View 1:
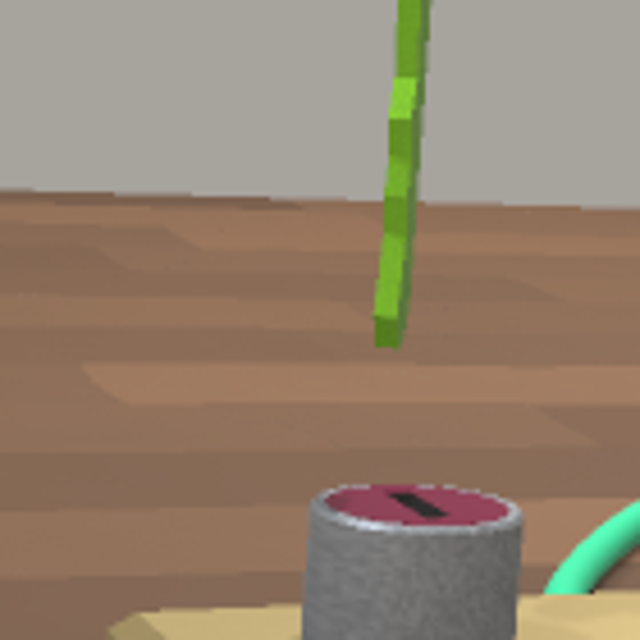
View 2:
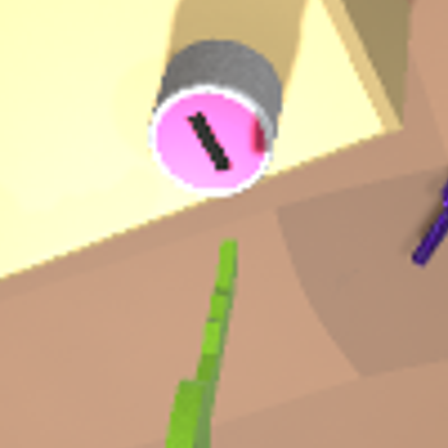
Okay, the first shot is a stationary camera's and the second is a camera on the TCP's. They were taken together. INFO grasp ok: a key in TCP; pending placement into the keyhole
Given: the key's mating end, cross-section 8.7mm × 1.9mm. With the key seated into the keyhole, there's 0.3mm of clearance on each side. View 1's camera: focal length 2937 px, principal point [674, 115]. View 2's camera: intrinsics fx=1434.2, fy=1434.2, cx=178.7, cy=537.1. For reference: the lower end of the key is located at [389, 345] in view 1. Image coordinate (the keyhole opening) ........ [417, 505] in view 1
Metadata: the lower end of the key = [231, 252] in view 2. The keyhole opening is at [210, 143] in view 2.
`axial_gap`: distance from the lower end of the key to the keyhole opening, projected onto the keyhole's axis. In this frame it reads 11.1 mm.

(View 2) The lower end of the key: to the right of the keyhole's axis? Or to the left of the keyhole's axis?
right
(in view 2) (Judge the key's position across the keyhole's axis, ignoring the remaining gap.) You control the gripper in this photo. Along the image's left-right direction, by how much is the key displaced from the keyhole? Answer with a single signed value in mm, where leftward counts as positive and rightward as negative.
-6 mm
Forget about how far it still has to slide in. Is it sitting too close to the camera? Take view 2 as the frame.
No
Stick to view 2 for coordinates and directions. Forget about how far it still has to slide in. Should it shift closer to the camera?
Yes
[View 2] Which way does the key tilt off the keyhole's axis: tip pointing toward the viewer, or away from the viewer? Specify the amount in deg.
0.0°
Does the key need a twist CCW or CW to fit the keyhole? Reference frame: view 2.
It needs a 28.5° twist CCW.
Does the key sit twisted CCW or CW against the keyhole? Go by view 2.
It sits twisted 28.5° CW.
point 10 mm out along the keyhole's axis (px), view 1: [426, 380]
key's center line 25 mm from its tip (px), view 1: [410, 42]
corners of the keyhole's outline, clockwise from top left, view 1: [383, 493], [410, 492], [453, 518], [425, 518]
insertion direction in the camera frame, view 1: [-0.08, 0.99, 0.07]
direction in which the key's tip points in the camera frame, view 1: [-0.08, 0.99, 0.07]
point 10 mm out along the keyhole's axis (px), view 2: [200, 186]
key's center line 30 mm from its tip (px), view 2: [200, 407]
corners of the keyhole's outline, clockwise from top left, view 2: [185, 117], [202, 111], [234, 167], [218, 174]
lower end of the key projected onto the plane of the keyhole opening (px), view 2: [240, 203]
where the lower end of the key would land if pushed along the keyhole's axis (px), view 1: [380, 478]
